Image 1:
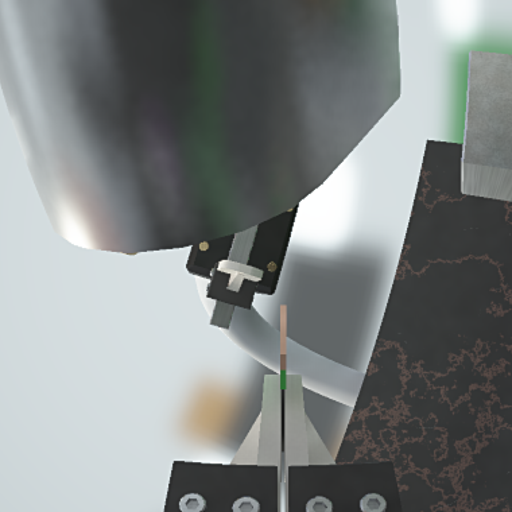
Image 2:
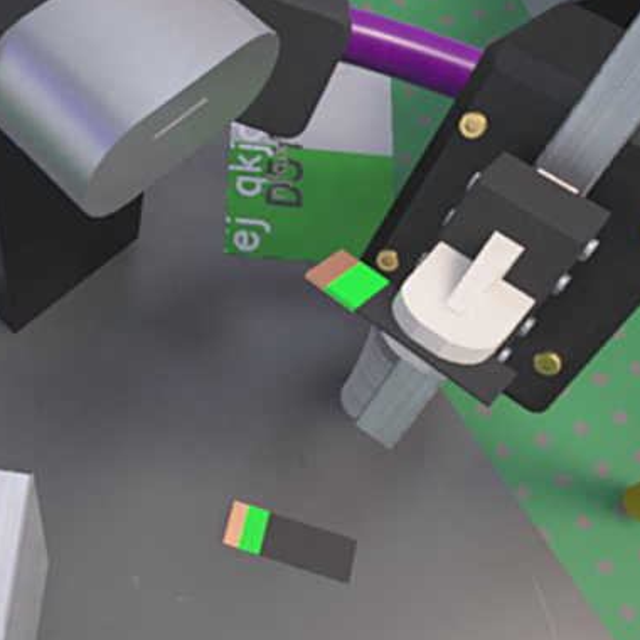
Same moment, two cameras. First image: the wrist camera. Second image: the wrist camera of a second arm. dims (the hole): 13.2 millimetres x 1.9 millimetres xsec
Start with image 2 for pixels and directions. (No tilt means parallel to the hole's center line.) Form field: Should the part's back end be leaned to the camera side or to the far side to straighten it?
The back end should be leaned 3° to the far side.

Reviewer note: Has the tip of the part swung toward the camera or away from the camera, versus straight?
The tip has swung 3° away from the camera.

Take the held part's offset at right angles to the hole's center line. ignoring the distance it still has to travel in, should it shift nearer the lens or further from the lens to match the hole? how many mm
further from the lens, 1.3 mm

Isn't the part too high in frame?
No

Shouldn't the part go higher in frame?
Yes

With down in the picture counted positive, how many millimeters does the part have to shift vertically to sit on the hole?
-2.5 mm

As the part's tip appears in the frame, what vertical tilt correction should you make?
Tip tilted up

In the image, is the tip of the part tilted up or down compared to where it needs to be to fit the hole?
down

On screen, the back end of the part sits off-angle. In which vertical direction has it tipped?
Up
